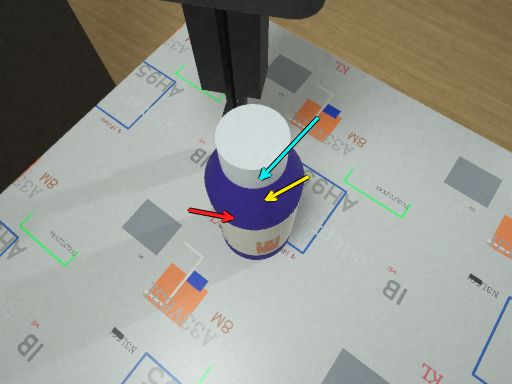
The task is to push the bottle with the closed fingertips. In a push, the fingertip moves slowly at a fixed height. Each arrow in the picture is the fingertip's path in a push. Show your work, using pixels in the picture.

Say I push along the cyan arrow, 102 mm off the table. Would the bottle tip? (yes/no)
Center of mass: (255, 199)
Path: (317, 118) to (261, 178)
The push is 102 mm up, and the edge of the base is 23 mm past the center of mass.
Tipping takes table friction over about 0.2, and most tables have more.
Answer: yes
